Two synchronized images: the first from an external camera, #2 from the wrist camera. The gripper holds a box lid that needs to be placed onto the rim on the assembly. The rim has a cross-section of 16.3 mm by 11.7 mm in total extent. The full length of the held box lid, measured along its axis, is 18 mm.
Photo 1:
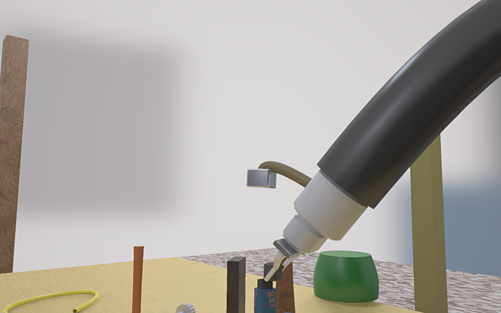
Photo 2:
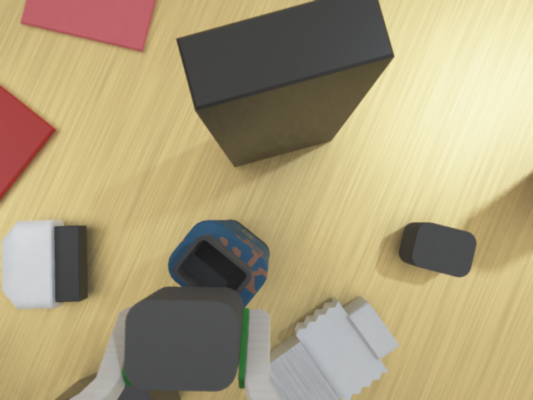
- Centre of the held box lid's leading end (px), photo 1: [272, 279]
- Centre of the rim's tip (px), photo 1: [265, 279]
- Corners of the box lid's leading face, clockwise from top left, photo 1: [262, 280], [270, 277], [283, 278], [276, 281]
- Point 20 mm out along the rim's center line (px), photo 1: [265, 262]
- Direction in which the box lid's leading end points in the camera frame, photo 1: [-0.01, 0.99, -0.11]
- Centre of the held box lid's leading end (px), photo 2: [196, 323]
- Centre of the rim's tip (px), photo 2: [212, 273]
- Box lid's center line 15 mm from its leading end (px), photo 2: [183, 341]
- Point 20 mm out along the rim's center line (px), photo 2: [198, 285]
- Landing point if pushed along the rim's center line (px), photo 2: [198, 322]
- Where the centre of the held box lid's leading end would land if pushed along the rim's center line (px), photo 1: [272, 280]
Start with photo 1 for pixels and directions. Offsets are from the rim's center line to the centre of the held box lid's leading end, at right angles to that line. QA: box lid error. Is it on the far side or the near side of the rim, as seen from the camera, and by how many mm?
Near side, 8 mm
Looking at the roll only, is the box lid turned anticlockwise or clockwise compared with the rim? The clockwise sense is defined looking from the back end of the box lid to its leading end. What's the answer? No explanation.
Anticlockwise
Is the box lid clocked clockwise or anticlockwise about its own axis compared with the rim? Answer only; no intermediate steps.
Anticlockwise
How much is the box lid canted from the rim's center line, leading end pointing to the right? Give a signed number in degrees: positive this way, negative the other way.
0
